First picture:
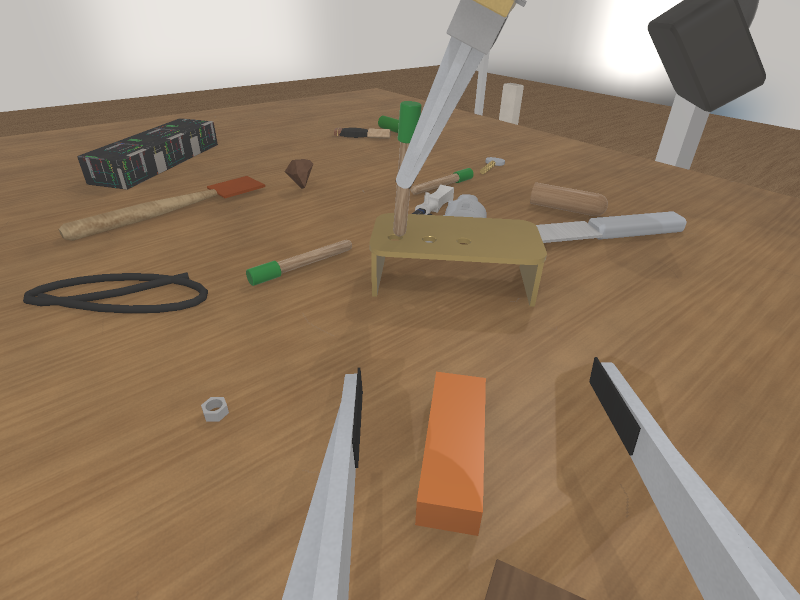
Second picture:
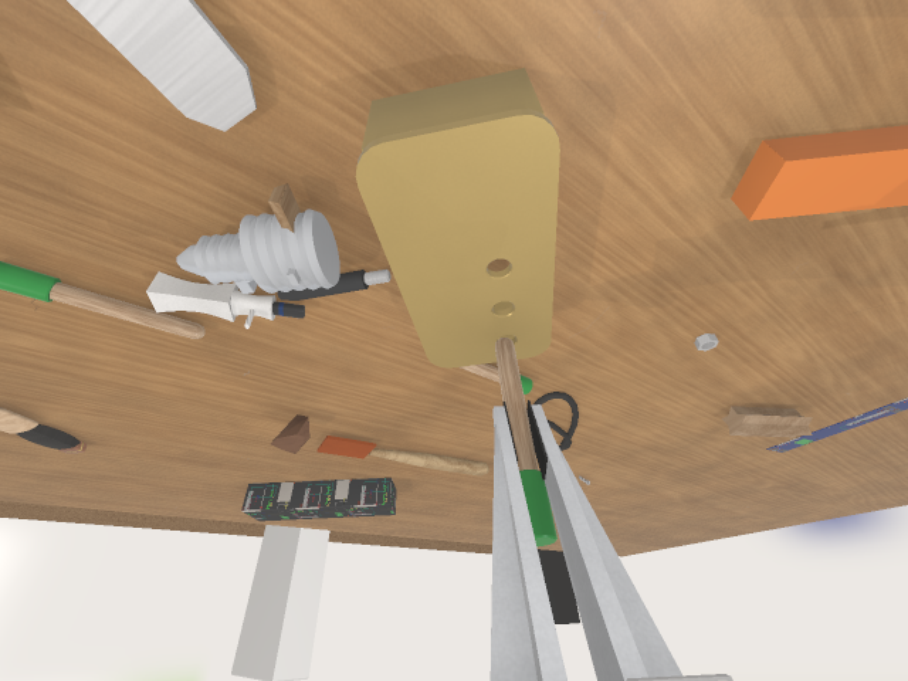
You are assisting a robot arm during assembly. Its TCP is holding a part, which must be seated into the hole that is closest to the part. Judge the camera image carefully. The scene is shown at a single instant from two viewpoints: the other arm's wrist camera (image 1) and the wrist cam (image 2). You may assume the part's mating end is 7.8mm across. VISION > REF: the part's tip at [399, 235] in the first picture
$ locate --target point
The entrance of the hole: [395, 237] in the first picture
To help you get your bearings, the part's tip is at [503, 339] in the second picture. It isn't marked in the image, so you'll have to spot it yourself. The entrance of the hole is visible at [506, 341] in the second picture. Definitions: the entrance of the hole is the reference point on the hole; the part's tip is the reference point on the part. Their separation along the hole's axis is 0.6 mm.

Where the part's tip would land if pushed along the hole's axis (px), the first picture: [399, 236]
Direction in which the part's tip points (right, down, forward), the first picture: [-0.08, 0.83, 0.55]
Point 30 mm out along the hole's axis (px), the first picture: [396, 188]
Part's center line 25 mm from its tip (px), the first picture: [402, 196]

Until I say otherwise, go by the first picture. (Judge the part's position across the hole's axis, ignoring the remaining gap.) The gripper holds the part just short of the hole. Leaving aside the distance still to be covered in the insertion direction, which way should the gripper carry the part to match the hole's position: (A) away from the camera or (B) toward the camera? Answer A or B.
B
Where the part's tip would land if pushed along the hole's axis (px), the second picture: [503, 338]
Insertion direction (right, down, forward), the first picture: [-0.02, 0.84, 0.54]
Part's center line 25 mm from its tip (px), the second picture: [512, 391]

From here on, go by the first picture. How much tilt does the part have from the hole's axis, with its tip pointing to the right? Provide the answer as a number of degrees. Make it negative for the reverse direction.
-3.4

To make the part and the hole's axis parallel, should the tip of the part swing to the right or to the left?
Right
